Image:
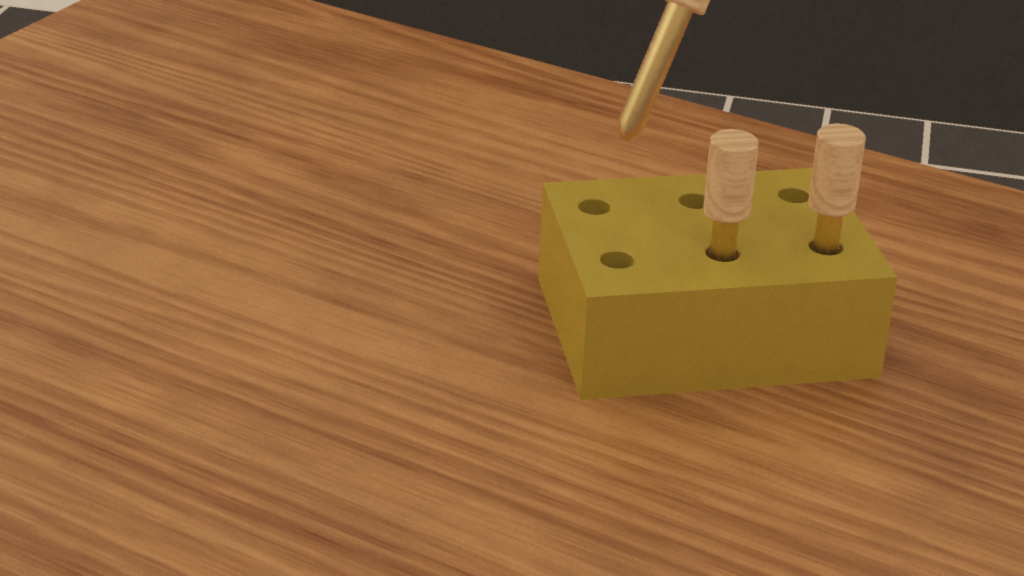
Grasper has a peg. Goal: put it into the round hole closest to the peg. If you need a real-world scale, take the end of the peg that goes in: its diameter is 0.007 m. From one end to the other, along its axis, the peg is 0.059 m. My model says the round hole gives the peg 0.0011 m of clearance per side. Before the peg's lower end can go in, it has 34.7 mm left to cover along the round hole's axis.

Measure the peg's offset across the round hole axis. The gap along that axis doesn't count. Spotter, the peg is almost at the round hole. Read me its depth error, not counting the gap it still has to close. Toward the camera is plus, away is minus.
-2 mm

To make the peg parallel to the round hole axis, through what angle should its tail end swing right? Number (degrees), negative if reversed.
-19

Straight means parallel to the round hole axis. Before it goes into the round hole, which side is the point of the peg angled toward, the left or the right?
It's angled toward the left.

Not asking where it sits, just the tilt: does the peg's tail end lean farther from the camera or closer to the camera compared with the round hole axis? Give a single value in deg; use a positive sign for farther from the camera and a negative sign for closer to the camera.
25

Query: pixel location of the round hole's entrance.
(617, 259)

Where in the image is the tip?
(624, 139)

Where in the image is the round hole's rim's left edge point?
(600, 257)

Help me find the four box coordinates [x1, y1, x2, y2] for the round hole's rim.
[600, 250, 634, 267]

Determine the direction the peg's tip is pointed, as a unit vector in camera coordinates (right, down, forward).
[-0.38, 0.91, 0.13]

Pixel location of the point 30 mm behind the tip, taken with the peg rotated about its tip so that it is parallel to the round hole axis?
(631, 31)
